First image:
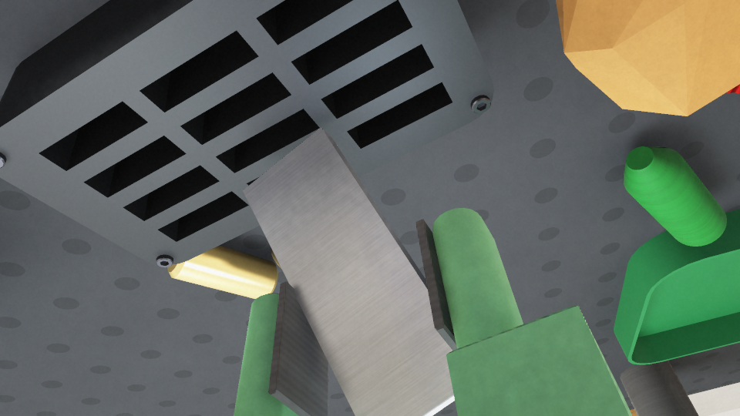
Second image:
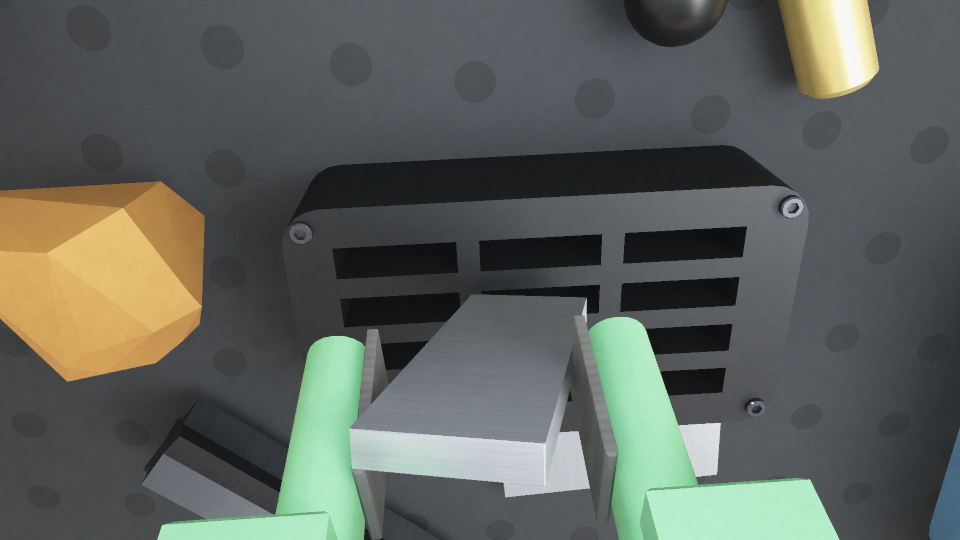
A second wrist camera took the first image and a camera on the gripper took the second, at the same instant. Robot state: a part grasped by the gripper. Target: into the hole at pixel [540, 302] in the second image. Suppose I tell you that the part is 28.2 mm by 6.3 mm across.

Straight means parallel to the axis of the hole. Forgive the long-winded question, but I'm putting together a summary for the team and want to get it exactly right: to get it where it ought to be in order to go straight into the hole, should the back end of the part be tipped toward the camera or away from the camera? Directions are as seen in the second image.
Away

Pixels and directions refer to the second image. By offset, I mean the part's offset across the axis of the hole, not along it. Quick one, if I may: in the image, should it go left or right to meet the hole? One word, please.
right

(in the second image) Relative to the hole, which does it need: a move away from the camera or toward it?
away

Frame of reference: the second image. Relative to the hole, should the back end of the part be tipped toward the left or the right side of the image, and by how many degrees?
Toward the right side, 12 degrees
